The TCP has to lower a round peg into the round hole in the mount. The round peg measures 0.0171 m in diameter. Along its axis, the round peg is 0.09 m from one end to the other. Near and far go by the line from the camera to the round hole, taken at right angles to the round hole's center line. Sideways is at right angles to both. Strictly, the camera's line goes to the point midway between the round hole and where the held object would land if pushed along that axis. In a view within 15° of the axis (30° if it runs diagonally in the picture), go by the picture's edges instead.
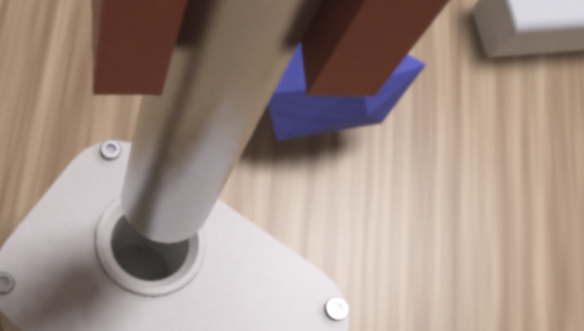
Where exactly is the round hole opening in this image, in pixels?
(150, 240)
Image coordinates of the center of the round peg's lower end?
(165, 199)
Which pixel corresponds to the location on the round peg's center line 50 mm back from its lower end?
(208, 79)
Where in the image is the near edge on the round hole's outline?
(137, 276)
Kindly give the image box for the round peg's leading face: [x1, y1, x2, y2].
[121, 157, 210, 242]
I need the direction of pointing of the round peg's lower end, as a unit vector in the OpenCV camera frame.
[-0.01, 0.37, 0.93]
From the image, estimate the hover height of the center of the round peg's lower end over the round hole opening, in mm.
27.7 mm
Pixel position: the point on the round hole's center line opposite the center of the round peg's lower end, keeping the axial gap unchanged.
(165, 198)
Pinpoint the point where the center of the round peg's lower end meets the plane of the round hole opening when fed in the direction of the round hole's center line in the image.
(150, 240)
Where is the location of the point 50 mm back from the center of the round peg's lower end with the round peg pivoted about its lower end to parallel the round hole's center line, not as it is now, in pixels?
(209, 79)
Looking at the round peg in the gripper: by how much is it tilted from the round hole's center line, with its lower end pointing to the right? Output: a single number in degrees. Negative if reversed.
0
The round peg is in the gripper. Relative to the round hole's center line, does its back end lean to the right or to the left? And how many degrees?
0 degrees
